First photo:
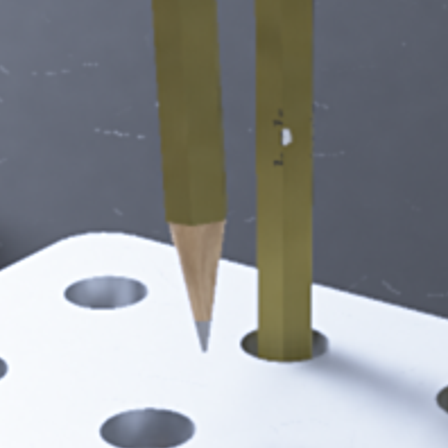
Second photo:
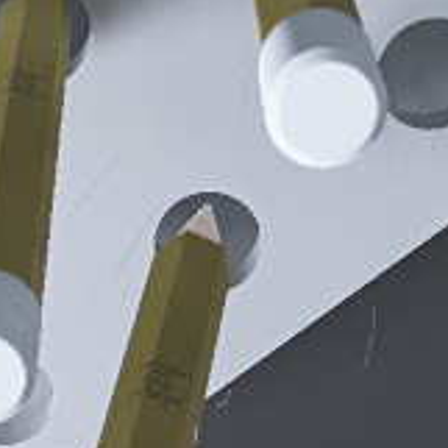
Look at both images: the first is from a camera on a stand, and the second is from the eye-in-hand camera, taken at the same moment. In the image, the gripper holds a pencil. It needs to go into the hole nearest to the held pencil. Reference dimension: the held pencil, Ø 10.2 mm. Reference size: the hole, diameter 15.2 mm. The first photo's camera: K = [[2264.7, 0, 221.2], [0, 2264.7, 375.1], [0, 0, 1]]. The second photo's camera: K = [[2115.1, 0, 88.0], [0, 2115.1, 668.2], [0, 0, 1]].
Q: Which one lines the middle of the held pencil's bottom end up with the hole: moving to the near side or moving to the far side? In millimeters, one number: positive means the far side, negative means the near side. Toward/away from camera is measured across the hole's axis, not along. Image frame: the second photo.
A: +10
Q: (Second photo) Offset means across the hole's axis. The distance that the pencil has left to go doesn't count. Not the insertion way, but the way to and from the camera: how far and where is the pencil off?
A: 10 mm too close to the camera
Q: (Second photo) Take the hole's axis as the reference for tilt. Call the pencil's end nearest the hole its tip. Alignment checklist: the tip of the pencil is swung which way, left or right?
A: right
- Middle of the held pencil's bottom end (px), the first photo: [204, 351]
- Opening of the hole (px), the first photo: [147, 429]
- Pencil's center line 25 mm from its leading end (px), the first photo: [195, 194]
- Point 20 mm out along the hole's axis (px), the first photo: [143, 311]
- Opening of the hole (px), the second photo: [208, 243]
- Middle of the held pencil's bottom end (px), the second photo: [207, 207]
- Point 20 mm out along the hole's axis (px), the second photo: [211, 298]
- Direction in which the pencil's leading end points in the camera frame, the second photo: [0.14, -0.53, 0.83]
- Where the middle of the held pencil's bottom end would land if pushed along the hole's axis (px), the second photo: [205, 178]
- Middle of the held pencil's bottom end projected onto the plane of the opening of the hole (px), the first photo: [205, 419]
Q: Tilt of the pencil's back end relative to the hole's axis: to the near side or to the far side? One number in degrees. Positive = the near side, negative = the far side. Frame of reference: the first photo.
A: -6
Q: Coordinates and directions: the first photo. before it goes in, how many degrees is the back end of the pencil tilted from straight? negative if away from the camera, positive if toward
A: -6°
